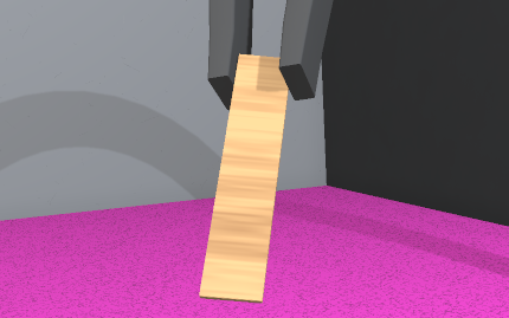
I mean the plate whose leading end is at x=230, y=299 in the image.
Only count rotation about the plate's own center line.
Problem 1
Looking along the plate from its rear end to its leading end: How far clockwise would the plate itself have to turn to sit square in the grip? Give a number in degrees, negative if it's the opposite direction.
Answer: 17.6

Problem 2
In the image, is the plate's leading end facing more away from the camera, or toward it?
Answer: toward

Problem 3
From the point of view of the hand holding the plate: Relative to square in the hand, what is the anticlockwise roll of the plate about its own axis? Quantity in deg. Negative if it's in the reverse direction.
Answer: 17.6

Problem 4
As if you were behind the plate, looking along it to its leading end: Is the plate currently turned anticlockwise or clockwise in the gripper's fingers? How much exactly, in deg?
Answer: 17.6° anticlockwise
